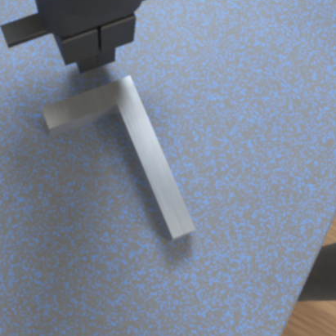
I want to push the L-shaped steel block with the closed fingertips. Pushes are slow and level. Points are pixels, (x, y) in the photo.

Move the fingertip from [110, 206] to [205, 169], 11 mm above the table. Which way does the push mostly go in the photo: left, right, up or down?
right

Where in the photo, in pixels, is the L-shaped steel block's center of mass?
[128, 143]

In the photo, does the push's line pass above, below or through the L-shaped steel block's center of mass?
Below it

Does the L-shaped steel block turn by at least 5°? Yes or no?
Yes
